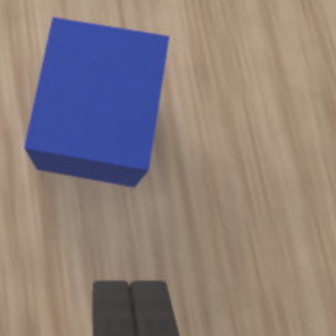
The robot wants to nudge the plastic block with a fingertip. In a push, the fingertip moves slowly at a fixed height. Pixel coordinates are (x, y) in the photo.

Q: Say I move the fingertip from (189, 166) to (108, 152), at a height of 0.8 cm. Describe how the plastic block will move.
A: It slides, and turns clockwise by about 25° (seen from above).
